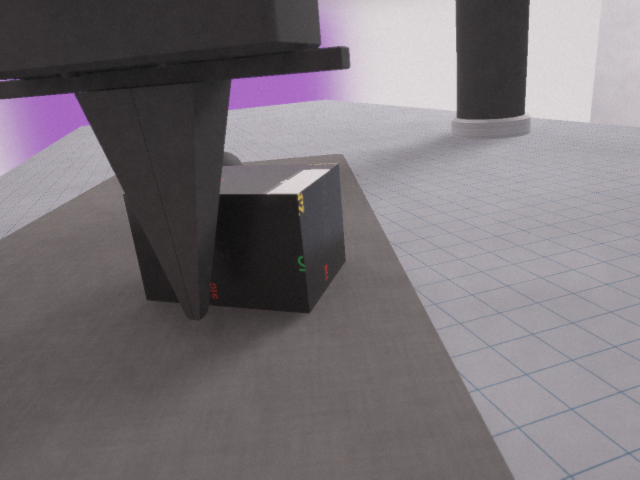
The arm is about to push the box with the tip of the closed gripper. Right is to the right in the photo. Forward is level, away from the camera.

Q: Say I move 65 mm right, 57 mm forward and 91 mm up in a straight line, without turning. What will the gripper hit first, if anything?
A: The box
